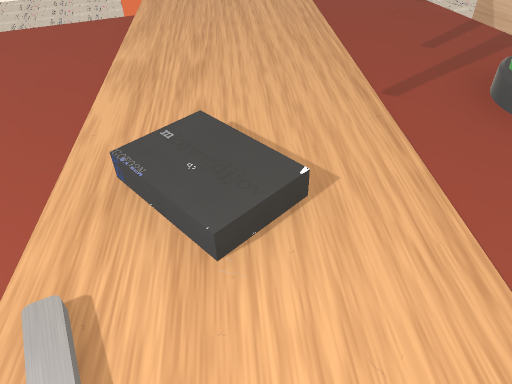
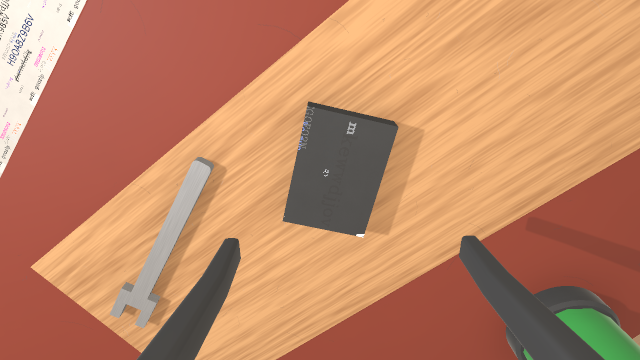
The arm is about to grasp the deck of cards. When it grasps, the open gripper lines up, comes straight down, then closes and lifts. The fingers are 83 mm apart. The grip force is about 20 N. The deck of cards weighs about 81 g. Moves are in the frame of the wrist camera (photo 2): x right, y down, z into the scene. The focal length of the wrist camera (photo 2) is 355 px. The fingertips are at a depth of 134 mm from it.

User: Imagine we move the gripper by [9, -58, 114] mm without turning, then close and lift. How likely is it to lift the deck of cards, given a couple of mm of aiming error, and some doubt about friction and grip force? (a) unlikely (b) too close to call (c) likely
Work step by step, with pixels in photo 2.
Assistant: Open fingertips: [289, 134] and [408, 132]
Their height above the table: 13 mm
Way in: clear.
The fingers overlap it by 5 mm from their tips.
Width at the pads: 66 mm
Once gripped, the pads press on it about 15° from head-on.
Weight: about 81 g
Center of mass: [336, 172], 31 mm horizontally from the middle of where it's gripped
The pads can hold that.
Answer: c
